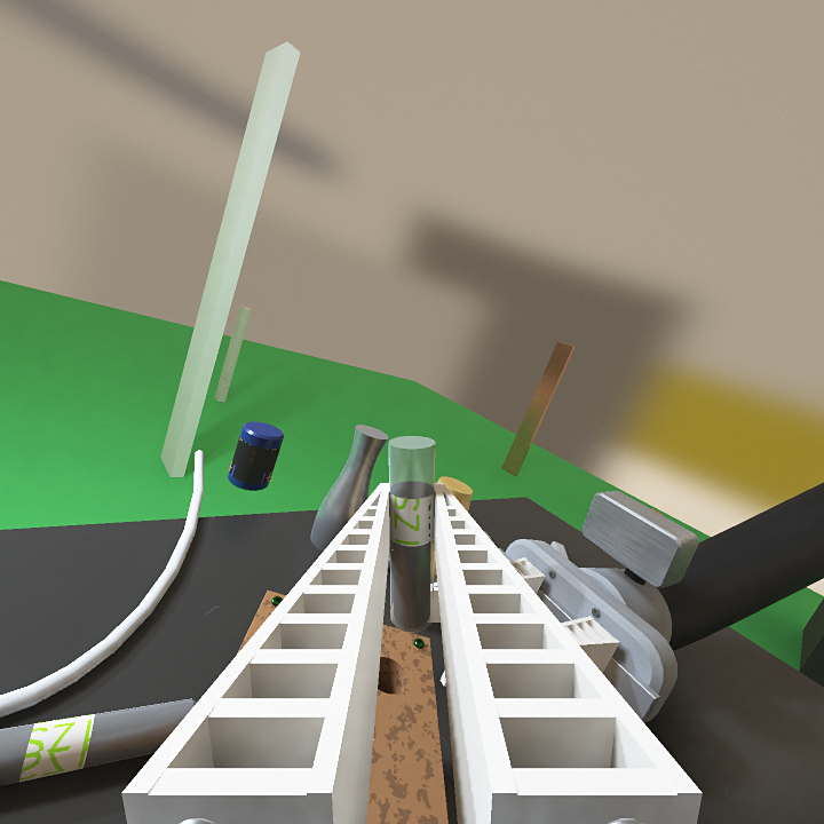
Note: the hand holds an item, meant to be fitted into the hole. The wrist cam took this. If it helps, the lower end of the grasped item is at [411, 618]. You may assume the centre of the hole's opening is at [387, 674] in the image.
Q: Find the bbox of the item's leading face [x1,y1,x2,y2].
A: [393, 606, 431, 632]
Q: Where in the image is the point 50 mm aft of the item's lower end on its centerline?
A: [411, 482]
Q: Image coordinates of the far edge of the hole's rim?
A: [393, 660]
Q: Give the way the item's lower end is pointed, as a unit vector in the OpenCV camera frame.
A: [0.00, 0.98, 0.21]
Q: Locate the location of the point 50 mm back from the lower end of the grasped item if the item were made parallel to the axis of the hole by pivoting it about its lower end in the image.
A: [466, 491]
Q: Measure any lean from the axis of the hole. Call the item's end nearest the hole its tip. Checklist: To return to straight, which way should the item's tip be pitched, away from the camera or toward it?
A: The tip should be pitched 6° toward the camera.
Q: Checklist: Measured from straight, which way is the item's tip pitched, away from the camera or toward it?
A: The tip is pitched 6° away from the camera.
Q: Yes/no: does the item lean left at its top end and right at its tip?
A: yes
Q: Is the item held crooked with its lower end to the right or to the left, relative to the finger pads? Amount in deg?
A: 0 deg
